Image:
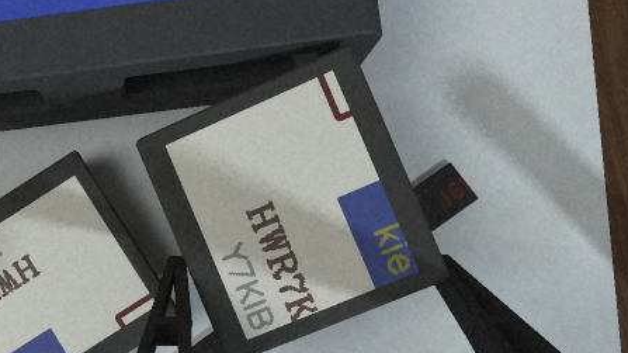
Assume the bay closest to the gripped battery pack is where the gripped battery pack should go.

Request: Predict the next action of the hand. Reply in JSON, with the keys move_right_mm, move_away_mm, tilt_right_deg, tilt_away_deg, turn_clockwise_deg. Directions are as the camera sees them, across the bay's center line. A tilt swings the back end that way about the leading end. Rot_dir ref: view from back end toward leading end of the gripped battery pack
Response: {"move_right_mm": -1.1, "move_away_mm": 8.0, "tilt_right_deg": -16, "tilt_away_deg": -6, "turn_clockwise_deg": 5}

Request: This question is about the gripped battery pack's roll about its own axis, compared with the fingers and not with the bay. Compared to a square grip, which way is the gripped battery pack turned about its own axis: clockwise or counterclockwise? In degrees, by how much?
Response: counterclockwise, 6°
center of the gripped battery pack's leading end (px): x=238, y=99
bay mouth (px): x=232, y=75
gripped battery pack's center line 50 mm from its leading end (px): x=307, y=260
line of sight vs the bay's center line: 69°
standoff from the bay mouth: 10.1 mm
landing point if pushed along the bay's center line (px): x=234, y=64
